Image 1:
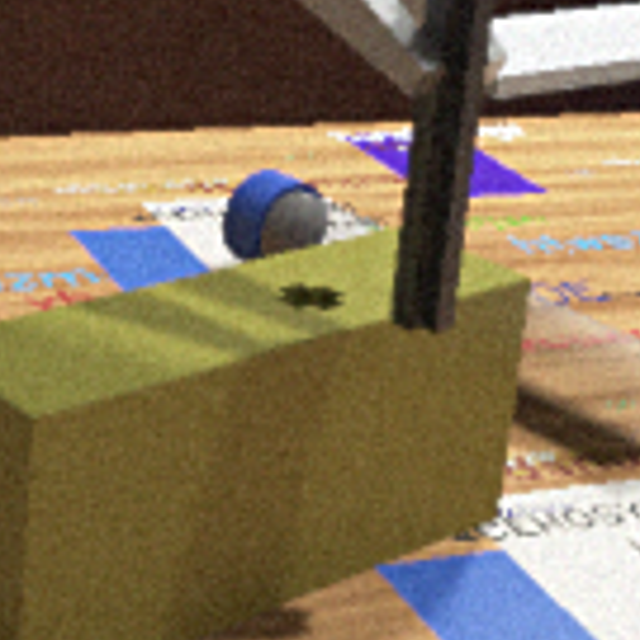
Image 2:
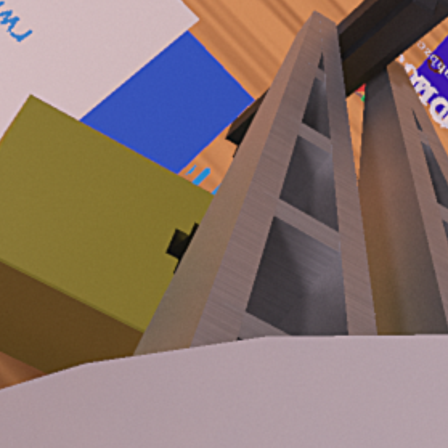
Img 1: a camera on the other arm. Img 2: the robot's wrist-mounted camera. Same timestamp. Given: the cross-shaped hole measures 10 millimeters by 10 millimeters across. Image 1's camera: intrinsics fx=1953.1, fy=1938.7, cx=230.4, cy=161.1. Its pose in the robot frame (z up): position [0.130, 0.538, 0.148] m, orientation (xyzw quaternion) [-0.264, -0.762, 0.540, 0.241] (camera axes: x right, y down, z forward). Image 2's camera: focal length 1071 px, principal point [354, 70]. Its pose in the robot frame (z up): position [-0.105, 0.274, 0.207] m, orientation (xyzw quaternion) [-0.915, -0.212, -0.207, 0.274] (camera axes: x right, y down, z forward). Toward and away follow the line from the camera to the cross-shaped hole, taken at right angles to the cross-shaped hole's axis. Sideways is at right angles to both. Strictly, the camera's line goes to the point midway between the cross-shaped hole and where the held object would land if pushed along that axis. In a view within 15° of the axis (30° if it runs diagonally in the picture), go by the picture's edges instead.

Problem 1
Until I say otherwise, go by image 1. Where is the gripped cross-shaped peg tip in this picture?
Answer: [421, 322]

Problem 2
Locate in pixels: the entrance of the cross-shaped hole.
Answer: [311, 296]

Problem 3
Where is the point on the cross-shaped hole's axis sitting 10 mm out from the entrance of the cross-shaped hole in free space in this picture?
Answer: [317, 233]

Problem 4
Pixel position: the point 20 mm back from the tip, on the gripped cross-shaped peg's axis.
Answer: [437, 187]

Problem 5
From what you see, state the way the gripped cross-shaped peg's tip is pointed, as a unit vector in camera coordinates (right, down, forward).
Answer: [-0.08, 0.95, 0.30]

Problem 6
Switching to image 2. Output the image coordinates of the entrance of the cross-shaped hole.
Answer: [196, 253]

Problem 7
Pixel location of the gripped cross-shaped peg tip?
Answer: [248, 143]

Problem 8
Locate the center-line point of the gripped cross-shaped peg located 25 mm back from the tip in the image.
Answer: [313, 87]

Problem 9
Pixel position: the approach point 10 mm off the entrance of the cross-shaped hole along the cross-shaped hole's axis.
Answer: [220, 236]

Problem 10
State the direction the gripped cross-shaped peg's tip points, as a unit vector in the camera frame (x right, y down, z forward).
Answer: [-0.50, 0.41, 0.76]

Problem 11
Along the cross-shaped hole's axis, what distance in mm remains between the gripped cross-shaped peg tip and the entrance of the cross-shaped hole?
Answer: 3.7 mm

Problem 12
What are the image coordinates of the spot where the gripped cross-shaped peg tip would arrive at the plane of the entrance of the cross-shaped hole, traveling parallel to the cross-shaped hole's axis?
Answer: [239, 150]

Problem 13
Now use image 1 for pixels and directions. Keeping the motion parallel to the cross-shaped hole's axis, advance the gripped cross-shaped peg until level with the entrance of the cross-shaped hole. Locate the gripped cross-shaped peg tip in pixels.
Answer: [418, 346]

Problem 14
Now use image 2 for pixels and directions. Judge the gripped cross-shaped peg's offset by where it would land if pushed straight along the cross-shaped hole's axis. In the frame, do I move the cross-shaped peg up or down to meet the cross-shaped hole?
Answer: down

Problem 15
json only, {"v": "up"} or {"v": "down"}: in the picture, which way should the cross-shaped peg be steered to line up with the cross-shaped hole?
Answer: {"v": "down"}

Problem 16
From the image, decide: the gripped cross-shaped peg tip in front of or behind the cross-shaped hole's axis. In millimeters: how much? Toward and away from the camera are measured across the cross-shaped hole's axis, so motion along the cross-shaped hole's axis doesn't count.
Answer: Behind, 19.6 mm

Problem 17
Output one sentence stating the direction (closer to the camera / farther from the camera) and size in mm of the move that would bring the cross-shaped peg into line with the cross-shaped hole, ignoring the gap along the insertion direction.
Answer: Move it 19.6 mm closer to the camera.

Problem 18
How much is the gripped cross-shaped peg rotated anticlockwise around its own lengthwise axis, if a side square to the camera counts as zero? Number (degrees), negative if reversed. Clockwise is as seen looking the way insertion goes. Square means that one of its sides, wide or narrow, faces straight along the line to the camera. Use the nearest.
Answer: 22

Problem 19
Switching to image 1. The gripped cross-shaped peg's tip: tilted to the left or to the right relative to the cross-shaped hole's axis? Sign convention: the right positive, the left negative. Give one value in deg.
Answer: 0
